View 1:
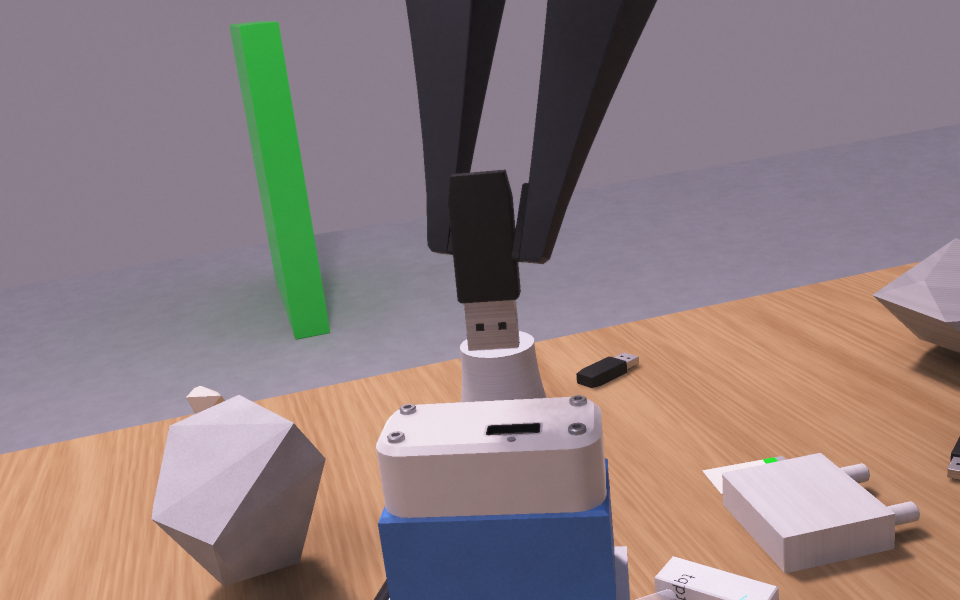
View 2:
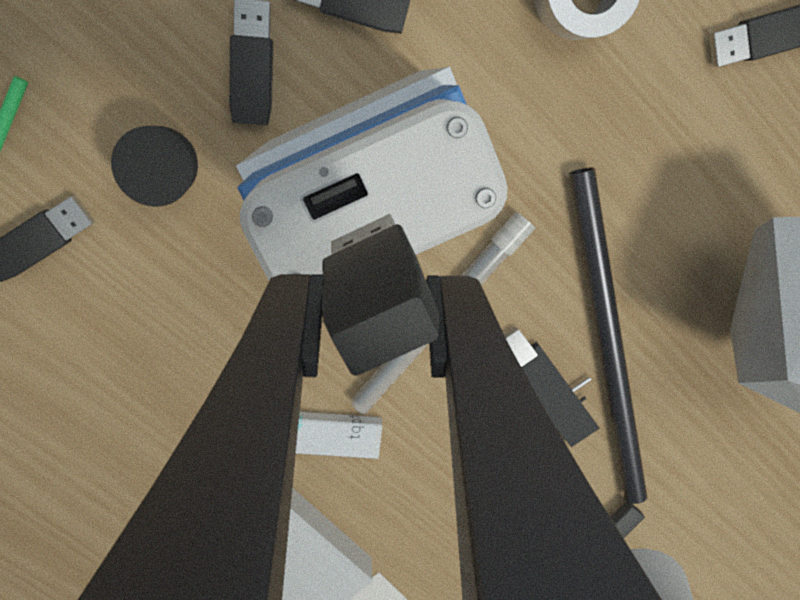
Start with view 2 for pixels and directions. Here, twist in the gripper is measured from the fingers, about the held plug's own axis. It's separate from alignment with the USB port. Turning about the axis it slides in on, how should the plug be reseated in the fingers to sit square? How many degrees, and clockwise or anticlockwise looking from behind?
26 degrees clockwise
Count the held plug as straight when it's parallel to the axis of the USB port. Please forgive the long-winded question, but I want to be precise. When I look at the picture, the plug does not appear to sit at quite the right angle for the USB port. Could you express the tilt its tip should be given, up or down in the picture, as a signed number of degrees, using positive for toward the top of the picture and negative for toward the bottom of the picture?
-5°
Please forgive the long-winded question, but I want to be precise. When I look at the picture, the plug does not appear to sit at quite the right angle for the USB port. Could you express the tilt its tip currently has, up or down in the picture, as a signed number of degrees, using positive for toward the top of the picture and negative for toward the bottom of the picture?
+5°
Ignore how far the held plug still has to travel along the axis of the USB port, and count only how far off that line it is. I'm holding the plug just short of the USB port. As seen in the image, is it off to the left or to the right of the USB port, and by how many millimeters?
To the right, 5.6 mm
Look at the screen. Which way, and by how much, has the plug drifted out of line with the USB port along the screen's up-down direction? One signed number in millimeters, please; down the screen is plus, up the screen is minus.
+4.6 mm
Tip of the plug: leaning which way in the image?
Left
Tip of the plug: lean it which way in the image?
Right
